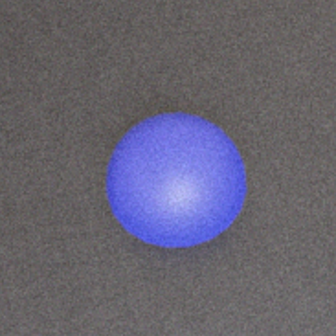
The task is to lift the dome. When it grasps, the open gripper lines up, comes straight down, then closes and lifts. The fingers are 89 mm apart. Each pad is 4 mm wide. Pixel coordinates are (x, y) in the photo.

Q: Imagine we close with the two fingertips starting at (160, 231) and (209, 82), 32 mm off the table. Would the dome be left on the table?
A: Yes
